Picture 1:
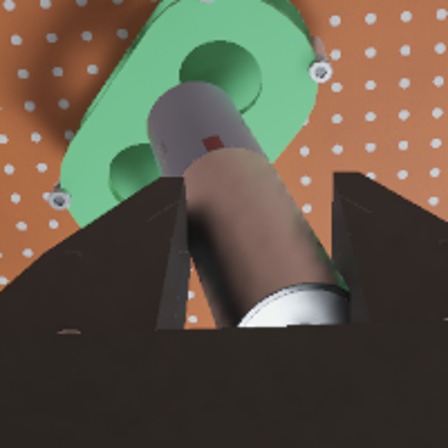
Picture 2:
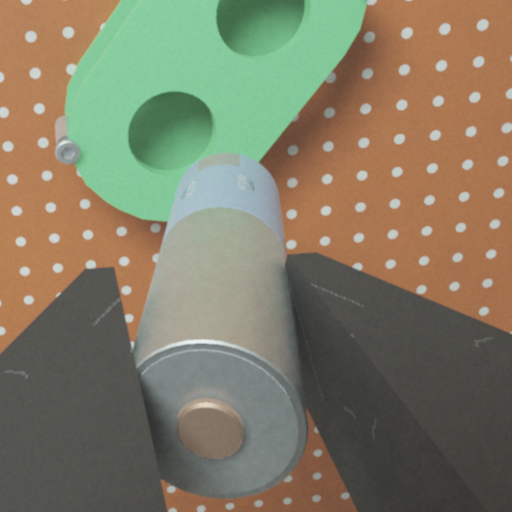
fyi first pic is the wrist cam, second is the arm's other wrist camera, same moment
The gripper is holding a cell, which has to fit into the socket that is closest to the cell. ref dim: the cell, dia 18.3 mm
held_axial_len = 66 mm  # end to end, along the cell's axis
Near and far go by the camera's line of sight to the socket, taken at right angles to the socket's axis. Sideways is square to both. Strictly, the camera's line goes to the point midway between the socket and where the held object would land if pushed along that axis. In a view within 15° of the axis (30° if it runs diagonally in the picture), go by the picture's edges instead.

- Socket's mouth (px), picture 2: (172,134)
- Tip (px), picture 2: (226,200)
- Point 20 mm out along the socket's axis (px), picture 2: (189,165)
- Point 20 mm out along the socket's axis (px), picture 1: (217,113)
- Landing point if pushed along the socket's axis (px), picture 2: (192,144)
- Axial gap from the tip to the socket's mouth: 32 mm
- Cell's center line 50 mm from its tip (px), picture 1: (264,272)

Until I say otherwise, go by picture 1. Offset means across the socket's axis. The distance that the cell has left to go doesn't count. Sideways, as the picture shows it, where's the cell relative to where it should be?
Too far left

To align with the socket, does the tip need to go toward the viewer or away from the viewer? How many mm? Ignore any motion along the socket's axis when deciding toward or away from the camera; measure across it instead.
Away, 2 mm

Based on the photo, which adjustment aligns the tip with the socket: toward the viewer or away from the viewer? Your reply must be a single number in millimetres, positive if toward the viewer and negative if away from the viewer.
-2
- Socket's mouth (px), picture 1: (220,81)
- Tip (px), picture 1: (192,123)

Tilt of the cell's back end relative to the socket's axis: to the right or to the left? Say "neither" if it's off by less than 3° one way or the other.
Right

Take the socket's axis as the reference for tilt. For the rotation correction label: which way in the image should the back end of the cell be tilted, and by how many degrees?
Left, 15.8°
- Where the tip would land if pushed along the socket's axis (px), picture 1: (200,70)

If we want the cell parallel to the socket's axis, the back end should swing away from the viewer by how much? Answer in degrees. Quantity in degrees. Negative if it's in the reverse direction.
-1.2

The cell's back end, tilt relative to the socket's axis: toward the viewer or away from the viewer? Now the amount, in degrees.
Away, 1.2°

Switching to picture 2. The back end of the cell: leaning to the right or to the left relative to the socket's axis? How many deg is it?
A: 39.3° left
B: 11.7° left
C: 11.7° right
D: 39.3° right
B

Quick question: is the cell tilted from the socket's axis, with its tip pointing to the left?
No

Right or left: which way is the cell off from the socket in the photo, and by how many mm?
Right, 3 mm

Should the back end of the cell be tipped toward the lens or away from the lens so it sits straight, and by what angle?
Away from the lens, 10.8°
